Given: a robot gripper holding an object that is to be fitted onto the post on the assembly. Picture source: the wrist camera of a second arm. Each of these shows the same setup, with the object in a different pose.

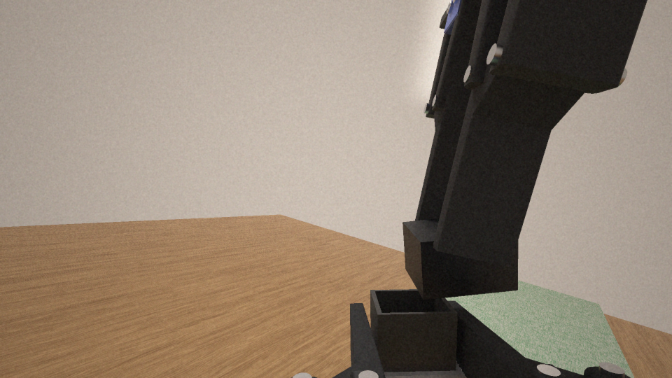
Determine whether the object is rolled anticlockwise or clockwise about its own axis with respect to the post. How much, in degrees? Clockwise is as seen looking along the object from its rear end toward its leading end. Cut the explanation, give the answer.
0.5 degrees anticlockwise
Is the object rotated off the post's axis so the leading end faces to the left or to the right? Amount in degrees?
3.4 degrees right
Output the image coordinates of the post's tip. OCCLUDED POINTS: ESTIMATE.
(410, 300)
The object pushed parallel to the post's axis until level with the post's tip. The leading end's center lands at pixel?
(455, 299)
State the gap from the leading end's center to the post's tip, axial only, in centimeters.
0.75

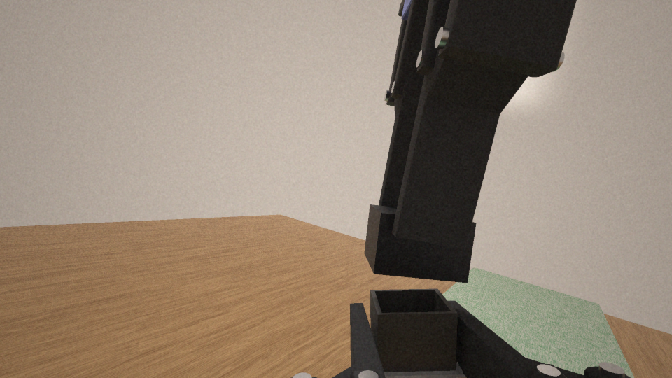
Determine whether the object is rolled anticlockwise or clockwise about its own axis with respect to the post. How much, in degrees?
1.3 degrees anticlockwise
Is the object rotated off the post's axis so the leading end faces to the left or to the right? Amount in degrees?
6.4 degrees left
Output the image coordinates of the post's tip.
(410, 300)
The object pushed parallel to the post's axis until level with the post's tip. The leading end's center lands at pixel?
(410, 300)
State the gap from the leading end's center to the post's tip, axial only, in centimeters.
1.23

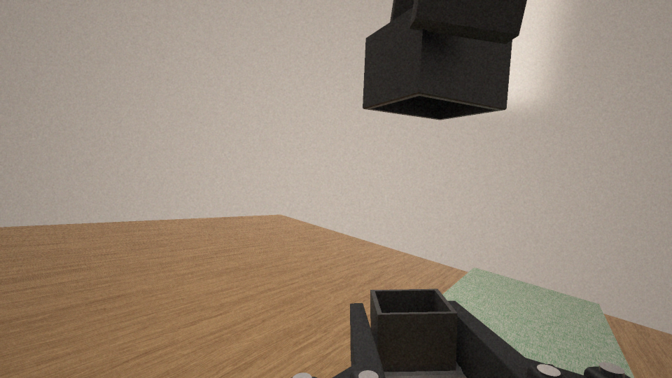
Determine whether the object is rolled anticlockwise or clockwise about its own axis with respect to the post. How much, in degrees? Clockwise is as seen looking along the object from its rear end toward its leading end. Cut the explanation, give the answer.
26.6 degrees anticlockwise
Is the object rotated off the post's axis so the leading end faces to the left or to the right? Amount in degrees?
2.6 degrees left
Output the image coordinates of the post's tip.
(410, 300)
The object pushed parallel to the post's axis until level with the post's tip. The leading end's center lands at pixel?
(427, 328)
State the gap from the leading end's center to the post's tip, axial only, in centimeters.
6.42

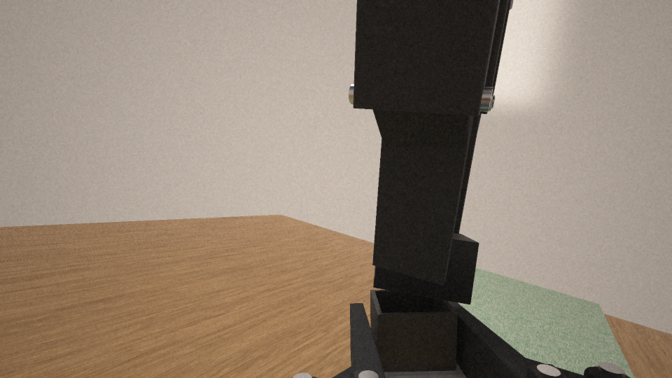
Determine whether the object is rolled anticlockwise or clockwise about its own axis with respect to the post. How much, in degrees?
9.3 degrees clockwise
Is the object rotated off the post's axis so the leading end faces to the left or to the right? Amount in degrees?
6.8 degrees left
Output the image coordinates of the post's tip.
(410, 300)
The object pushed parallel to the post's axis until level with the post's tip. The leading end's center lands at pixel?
(416, 300)
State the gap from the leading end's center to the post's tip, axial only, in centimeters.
0.56

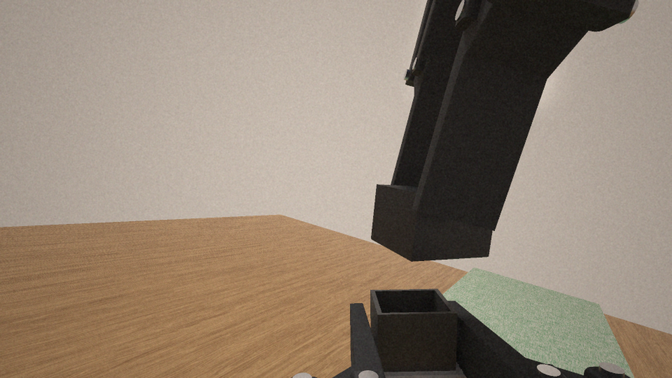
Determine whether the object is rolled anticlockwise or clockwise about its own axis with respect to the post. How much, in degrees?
22.3 degrees anticlockwise
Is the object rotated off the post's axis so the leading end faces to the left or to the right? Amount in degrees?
5.7 degrees left
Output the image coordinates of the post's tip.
(410, 300)
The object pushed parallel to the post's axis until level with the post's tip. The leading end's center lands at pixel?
(426, 306)
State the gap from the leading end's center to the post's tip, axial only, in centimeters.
2.07

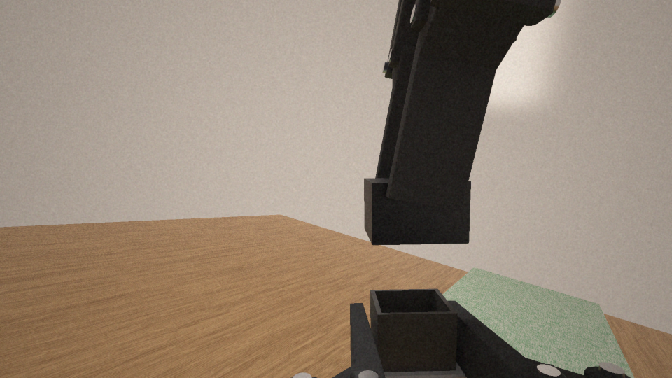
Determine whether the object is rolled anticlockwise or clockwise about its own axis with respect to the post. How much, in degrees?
0.0 degrees
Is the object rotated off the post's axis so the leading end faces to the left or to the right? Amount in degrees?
0.0 degrees
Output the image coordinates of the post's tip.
(410, 300)
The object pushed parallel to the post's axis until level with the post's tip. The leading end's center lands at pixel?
(410, 300)
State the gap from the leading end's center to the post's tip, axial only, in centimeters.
2.39
